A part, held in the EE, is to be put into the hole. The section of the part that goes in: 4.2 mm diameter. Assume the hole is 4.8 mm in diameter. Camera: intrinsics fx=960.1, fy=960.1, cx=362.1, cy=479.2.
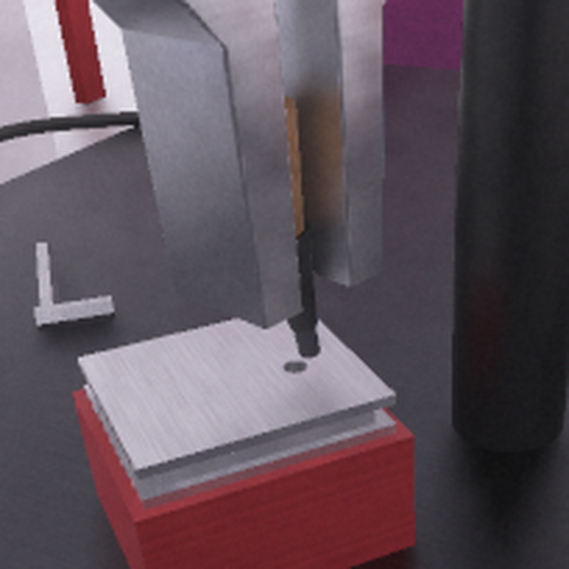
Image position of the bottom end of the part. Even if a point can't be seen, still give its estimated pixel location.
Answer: [309, 352]
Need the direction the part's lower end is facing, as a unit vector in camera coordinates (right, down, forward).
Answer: [0.15, 0.72, 0.68]
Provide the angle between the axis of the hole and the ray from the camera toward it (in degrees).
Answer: 61
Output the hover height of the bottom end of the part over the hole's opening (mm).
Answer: 4
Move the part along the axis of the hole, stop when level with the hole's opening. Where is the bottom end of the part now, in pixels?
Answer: [311, 371]
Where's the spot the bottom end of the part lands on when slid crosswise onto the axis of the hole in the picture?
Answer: [293, 347]
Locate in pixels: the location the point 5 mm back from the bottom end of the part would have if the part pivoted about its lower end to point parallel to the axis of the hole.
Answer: [307, 328]
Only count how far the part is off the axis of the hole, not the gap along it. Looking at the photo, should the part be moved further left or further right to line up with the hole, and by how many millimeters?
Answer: Further left, 3 mm
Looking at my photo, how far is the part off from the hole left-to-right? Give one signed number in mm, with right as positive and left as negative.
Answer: +3 mm
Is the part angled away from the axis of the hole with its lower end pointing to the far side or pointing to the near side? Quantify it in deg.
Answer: Unclear from this view: probably between 17° to the near side and 17° to the far side. I'd look again from closer, or from another side.
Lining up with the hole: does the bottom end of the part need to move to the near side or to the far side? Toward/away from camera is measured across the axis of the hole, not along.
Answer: Far side
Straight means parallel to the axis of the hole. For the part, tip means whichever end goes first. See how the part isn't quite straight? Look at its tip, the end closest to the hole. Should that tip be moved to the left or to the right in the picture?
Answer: Left
